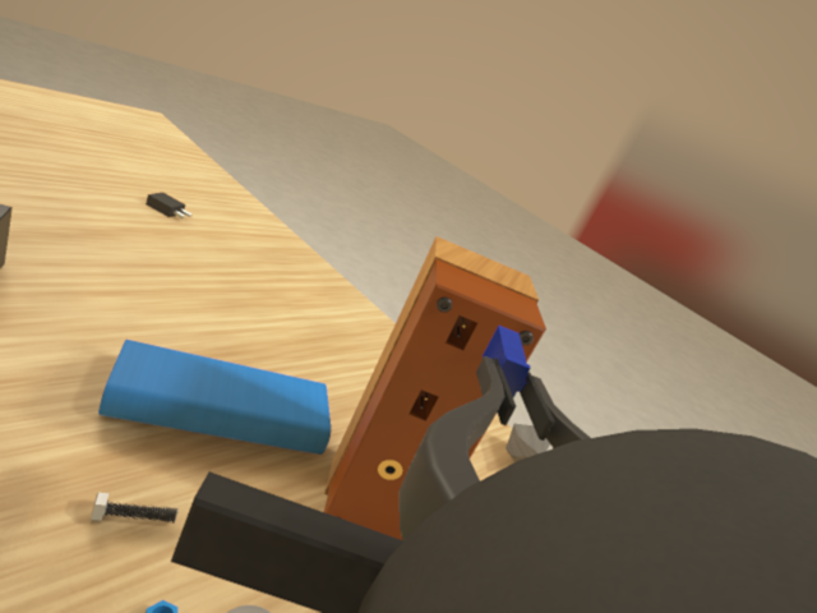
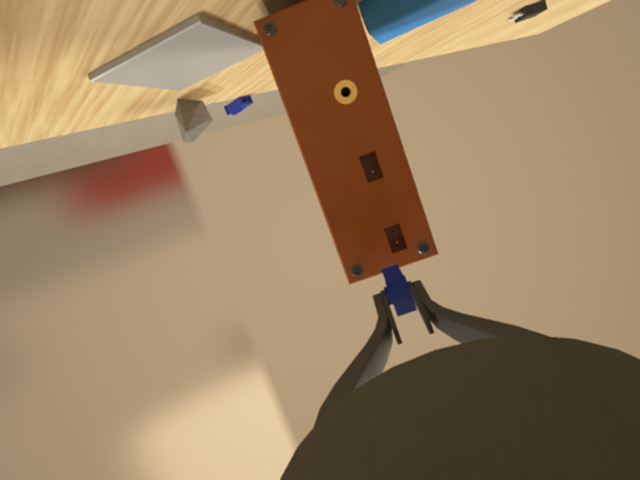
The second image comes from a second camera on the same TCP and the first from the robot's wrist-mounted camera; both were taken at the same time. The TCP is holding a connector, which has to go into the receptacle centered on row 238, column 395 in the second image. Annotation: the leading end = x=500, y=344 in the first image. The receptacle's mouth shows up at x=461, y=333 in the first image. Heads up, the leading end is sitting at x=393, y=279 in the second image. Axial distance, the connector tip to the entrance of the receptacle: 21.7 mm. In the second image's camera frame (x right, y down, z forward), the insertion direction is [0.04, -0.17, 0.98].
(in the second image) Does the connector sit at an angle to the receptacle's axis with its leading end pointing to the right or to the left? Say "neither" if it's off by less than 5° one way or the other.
neither

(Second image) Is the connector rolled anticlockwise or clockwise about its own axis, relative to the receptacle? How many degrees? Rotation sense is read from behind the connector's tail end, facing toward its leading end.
anticlockwise, 1°

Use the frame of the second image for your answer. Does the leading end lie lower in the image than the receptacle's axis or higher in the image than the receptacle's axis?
lower

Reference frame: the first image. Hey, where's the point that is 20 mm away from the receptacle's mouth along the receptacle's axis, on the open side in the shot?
x=463, y=361

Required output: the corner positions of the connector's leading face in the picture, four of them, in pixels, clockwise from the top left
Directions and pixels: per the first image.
x=498, y=324, x=518, y=332, x=501, y=362, x=482, y=355

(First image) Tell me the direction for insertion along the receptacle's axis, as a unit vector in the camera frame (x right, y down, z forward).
[0.05, -0.40, 0.91]

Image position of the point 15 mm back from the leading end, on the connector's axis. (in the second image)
x=398, y=290

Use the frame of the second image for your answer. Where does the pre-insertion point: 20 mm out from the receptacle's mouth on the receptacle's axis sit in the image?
x=401, y=247

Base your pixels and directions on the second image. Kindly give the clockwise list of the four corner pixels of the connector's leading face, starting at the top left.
x=381, y=269, x=397, y=263, x=406, y=290, x=390, y=295

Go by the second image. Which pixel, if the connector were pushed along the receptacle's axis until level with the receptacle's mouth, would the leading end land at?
x=388, y=267

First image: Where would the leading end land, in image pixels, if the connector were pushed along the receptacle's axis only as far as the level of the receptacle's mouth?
x=494, y=314

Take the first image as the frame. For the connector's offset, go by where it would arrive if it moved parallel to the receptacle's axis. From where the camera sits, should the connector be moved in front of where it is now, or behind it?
behind

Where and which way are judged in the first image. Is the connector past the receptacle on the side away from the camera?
No

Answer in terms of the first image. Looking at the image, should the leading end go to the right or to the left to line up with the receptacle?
left

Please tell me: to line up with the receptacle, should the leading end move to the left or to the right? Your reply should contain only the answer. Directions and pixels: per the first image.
left
